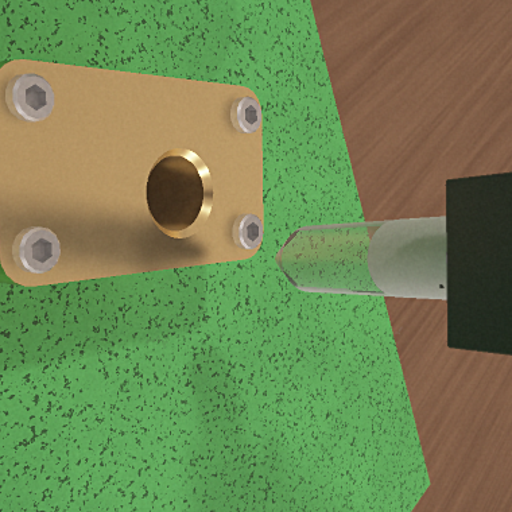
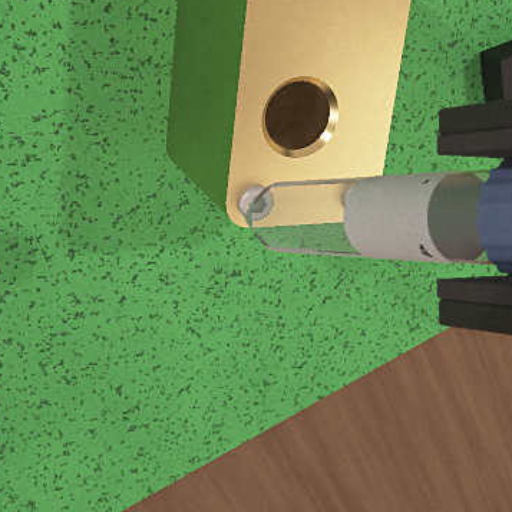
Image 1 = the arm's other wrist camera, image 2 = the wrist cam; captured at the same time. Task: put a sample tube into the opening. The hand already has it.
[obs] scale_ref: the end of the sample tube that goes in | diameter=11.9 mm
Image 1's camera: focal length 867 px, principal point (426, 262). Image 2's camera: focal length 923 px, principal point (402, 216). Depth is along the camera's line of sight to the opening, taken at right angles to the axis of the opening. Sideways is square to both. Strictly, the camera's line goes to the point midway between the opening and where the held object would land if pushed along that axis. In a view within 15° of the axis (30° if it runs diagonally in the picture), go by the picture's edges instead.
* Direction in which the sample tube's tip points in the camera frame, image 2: [-0.62, 0.00, 0.79]
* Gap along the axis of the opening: 10.1 mm
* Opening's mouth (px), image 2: (300, 117)
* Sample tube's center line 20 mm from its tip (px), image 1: (339, 258)
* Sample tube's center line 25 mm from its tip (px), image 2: (330, 217)
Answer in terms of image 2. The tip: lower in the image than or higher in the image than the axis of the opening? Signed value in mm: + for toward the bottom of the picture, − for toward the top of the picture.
19.7
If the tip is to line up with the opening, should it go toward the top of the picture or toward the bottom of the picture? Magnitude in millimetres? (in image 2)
Up, 19.7 mm
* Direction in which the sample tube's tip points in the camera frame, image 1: [-0.62, 0.00, 0.79]
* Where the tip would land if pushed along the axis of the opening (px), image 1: (241, 255)
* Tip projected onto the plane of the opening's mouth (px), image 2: (230, 197)
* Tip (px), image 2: (251, 217)
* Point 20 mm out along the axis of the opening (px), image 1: (268, 196)
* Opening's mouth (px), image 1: (181, 193)
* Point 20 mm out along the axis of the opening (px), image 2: (352, 151)
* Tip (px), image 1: (282, 259)
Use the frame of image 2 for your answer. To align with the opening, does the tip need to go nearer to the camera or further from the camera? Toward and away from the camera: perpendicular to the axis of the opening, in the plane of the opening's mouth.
Further
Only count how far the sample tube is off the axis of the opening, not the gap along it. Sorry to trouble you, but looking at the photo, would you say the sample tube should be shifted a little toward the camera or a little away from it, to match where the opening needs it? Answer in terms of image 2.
away
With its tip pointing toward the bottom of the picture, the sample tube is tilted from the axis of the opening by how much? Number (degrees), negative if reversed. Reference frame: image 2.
20
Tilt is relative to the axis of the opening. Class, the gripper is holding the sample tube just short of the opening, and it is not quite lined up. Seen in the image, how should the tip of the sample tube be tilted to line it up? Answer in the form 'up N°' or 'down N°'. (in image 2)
up 20°
